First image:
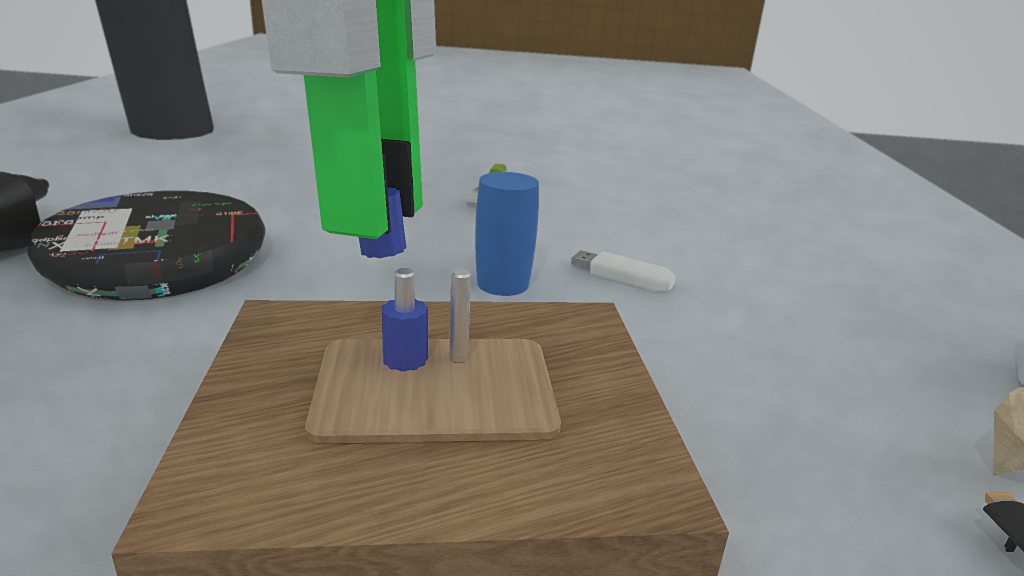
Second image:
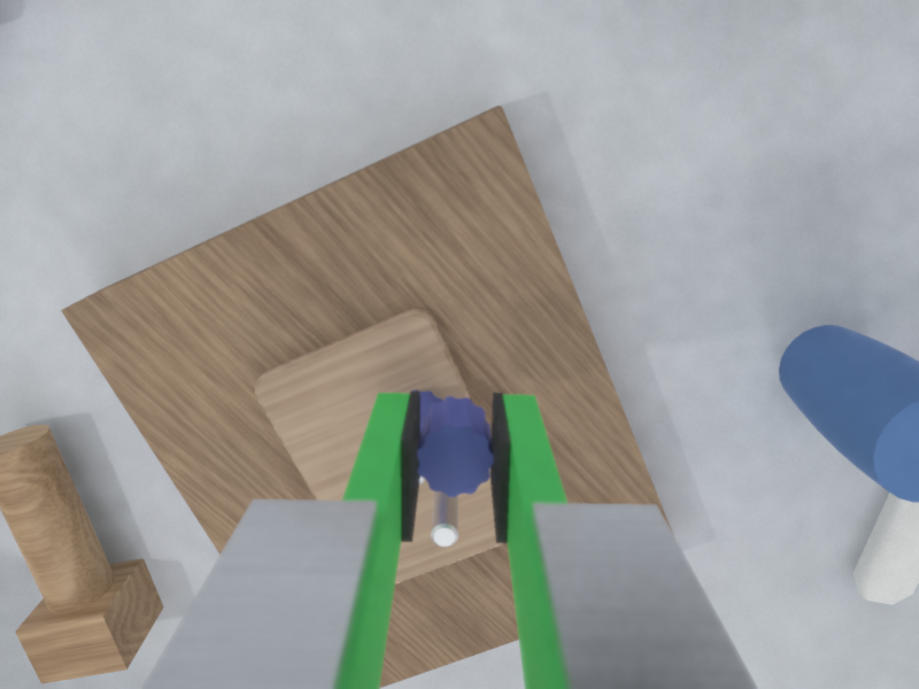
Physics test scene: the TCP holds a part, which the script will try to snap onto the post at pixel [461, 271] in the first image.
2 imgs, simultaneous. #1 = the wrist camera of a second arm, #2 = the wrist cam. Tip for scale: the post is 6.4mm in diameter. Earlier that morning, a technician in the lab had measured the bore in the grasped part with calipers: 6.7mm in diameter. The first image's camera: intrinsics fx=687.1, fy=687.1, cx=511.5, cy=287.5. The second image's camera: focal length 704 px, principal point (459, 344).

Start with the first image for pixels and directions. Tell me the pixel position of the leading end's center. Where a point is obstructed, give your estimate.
(383, 250)
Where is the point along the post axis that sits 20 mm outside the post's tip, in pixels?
(463, 212)
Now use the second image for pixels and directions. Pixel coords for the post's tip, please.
(444, 537)
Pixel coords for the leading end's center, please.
(455, 428)
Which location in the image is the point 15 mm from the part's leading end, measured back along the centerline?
(455, 453)
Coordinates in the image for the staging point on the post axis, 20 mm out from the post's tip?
(442, 593)
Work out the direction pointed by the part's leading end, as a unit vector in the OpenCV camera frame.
[0.00, -0.21, 0.98]
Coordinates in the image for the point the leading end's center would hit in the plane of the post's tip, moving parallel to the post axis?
(455, 426)
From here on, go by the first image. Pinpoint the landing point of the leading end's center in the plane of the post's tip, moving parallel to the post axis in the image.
(383, 252)
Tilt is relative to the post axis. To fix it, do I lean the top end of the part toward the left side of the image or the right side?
Right side
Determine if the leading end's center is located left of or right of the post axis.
left
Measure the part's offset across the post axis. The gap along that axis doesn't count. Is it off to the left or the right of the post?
left
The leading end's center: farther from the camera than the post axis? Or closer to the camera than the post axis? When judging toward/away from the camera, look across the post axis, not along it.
farther
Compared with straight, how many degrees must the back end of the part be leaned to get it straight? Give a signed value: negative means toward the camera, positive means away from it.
-3°
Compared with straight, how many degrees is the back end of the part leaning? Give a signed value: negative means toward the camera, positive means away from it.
+3°
